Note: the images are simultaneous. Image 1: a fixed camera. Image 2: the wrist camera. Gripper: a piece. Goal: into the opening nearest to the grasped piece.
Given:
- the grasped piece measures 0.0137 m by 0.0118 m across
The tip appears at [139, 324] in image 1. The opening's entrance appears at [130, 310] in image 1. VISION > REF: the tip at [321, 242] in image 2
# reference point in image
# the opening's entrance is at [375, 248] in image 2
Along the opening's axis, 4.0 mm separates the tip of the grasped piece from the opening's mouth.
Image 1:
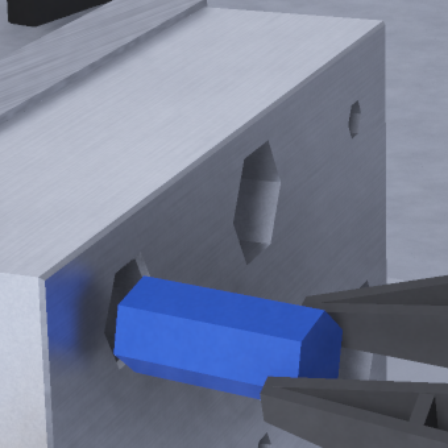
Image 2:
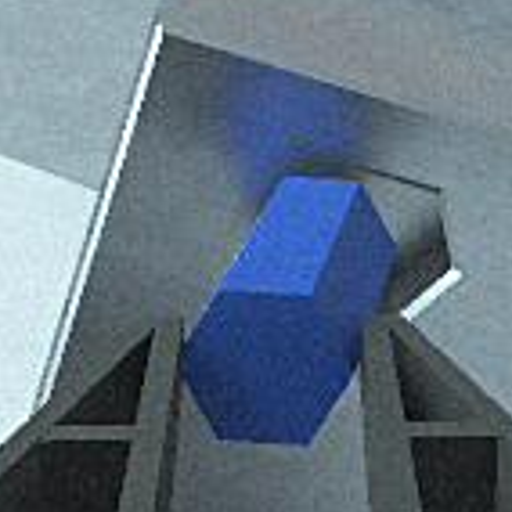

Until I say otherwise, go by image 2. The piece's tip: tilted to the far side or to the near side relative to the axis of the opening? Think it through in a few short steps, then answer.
Tip at [321, 242]
20 mm back along its center line: [283, 325]
If it were straight, that would be at [317, 337]
The difference has a component of 10.8 px to the near side
At about 11.82 px/mm, that's 10.8 / 11.82 = 0.9 mm
Its rear end leans asin(0.9 / 20) = 3° that way, so its tip points to the far side
Answer: far side
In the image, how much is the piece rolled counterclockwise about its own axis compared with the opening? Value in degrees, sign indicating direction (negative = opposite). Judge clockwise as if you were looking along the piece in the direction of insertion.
17
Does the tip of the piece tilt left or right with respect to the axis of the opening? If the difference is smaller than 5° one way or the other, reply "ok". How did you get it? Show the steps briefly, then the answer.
Tip at [321, 242]
20 mm back along its center line: [283, 325]
If it were straight, that would be at [317, 337]
The difference has a component of 34.4 px left
At about 12.65 px/mm, that's 34.4 / 12.65 = 2.7 mm
Its rear end leans asin(2.7 / 20) = 8° that way, so its tip points right
Answer: right
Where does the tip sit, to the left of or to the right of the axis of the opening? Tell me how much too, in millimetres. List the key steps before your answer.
Tip at [321, 242], opening at [375, 248]
Gap along the axis ≈ 4.0 mm
Pushed straight in, it lands at [322, 225]
Its miss has a component of 53.7 px left
Scale that way ≈ 10.84 px/mm
Offset = 53.7 / 10.84 = 5.0 mm
Answer: left, 5.0 mm
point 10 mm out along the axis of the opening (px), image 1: [194, 319]
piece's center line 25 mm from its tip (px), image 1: [296, 356]
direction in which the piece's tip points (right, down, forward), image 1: [-0.88, -0.11, 0.46]
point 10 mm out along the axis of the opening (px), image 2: [377, 292]
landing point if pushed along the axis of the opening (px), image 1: [113, 320]
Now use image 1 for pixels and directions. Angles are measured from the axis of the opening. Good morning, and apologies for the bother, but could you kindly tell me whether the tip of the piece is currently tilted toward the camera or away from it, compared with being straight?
Away
